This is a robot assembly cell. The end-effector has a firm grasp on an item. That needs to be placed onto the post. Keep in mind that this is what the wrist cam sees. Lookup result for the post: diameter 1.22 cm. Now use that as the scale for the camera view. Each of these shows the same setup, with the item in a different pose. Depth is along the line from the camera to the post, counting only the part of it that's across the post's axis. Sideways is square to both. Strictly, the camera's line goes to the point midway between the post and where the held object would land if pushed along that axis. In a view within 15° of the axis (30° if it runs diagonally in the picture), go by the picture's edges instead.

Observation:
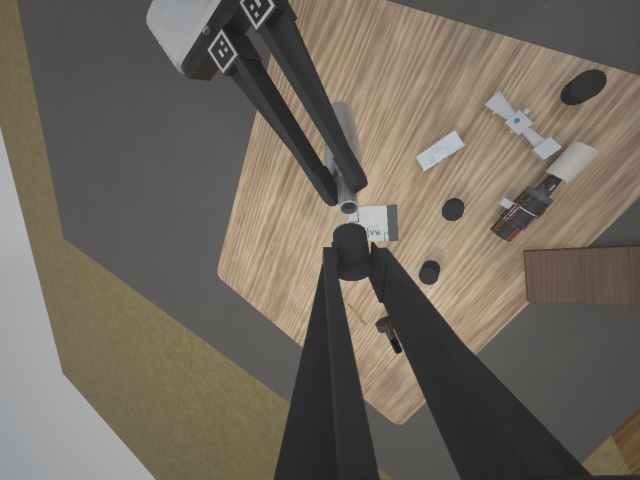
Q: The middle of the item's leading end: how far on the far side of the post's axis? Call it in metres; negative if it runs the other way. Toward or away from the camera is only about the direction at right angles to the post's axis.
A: -0.0017
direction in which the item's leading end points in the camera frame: [-0.01, -0.78, 0.63]

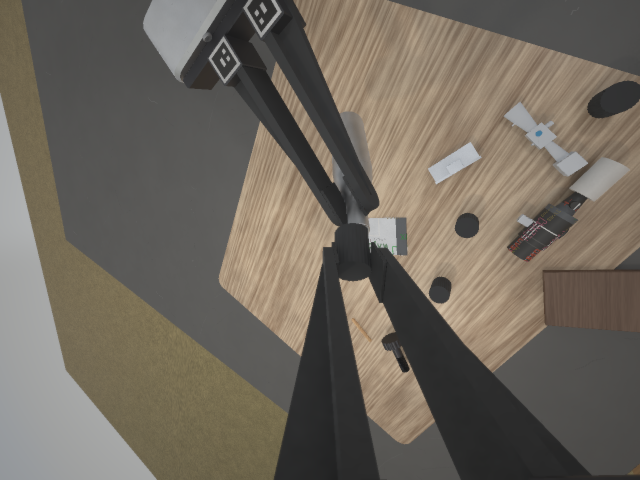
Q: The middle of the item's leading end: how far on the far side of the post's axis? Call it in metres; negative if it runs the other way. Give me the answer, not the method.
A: -0.0010
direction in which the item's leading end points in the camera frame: [0.04, -0.78, 0.63]

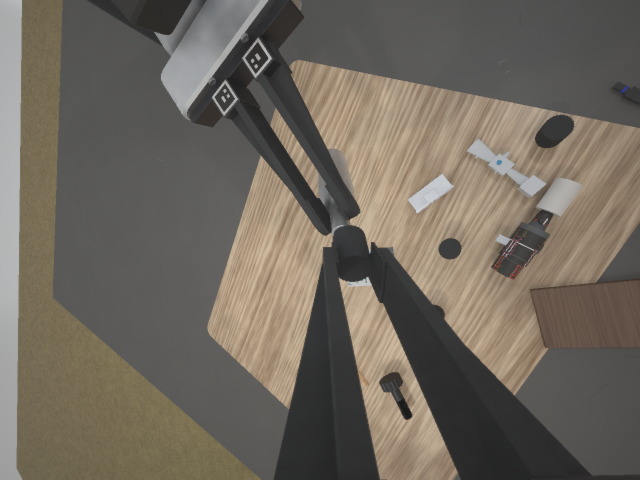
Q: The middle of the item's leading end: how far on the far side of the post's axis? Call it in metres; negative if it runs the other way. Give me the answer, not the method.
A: -0.0025
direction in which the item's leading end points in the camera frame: [-0.02, -0.63, 0.78]

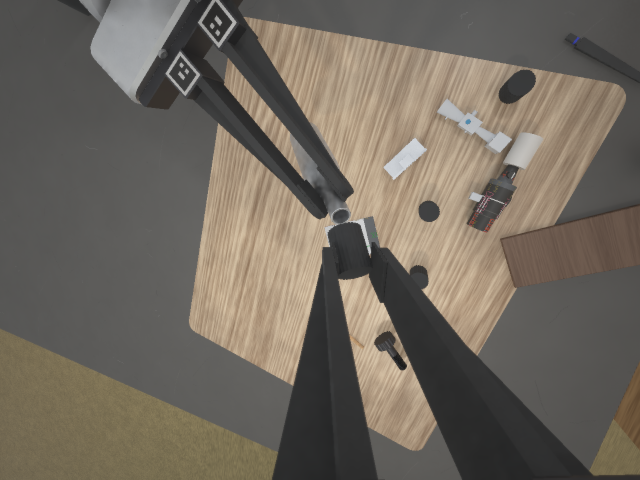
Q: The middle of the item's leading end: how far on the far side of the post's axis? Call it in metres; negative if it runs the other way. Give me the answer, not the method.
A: -0.0015
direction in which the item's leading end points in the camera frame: [-0.19, -0.89, 0.42]

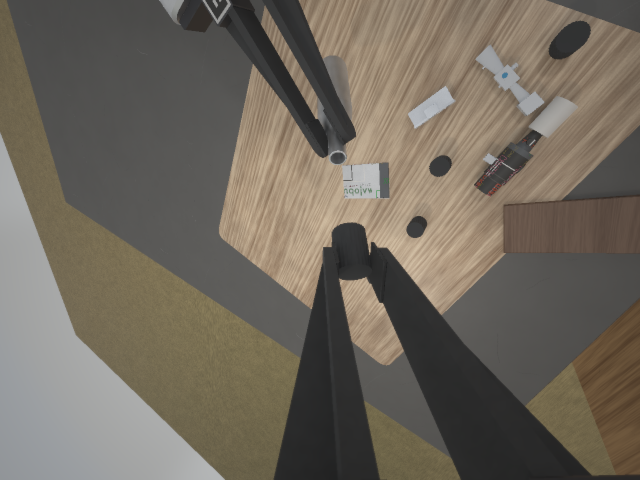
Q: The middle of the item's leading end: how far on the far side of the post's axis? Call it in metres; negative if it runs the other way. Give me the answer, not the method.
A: 0.0005
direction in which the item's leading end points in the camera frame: [-0.05, -0.84, 0.54]

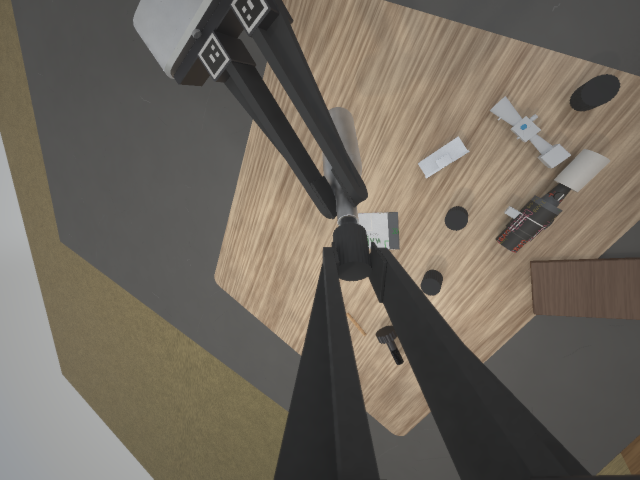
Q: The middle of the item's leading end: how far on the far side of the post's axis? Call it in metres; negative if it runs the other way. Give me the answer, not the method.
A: 0.0000
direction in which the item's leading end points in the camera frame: [-0.01, -0.78, 0.63]

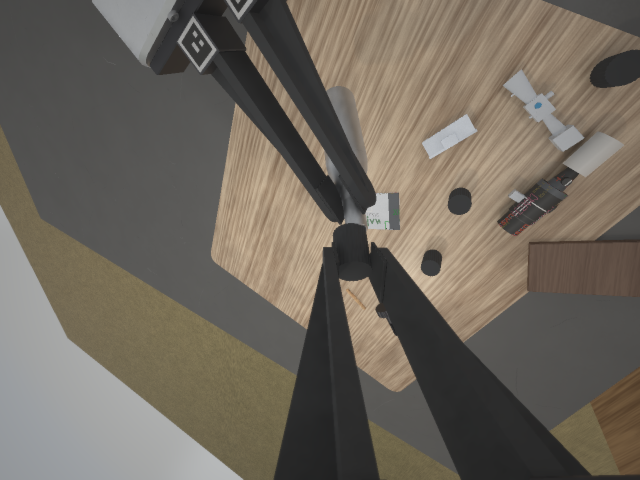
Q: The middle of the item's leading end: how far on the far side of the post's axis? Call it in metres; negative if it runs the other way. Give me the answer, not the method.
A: 0.0001
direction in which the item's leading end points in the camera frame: [-0.01, -0.78, 0.63]

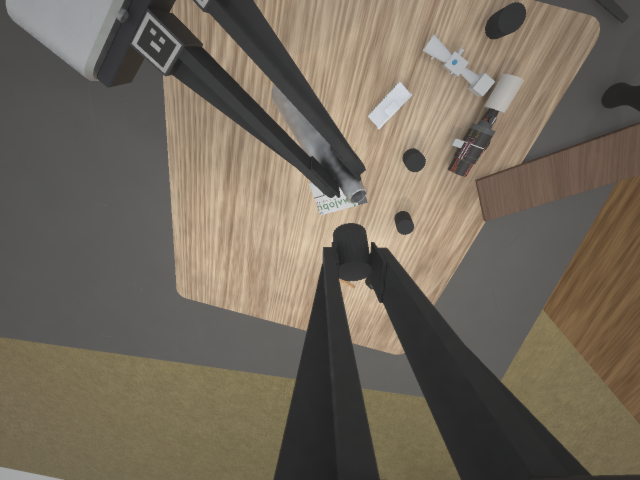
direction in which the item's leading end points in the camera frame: [-0.01, -0.78, 0.63]
